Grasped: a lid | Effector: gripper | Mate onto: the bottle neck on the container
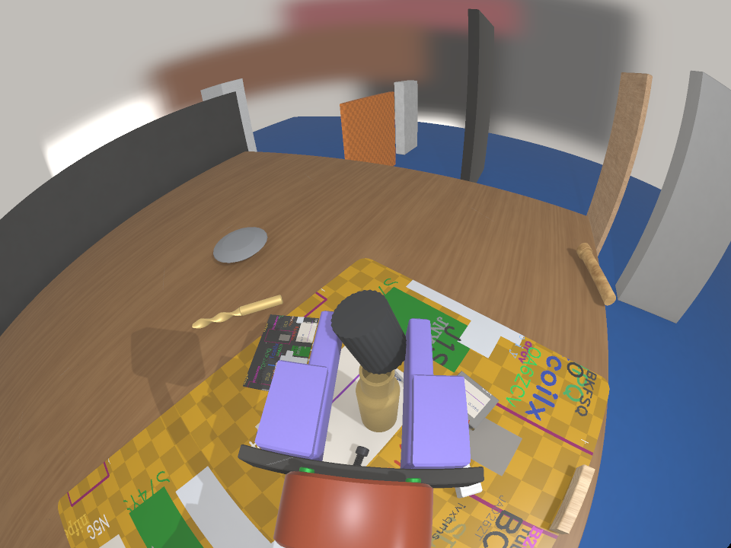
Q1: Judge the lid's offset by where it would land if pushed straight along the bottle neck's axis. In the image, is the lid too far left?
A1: No
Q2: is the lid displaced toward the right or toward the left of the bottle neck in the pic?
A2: toward the right
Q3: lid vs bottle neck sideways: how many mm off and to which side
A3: 4 mm, right
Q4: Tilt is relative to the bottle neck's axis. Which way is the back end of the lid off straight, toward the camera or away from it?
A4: Away from the camera, by 2°.
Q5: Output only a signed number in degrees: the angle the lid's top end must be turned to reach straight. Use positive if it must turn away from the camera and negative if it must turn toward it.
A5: -2
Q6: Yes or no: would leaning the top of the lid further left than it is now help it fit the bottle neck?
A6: no
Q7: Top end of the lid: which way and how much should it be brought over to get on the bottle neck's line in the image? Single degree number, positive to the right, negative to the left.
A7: 19°
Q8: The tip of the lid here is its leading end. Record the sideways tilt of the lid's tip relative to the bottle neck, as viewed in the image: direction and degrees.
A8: Right, 19°
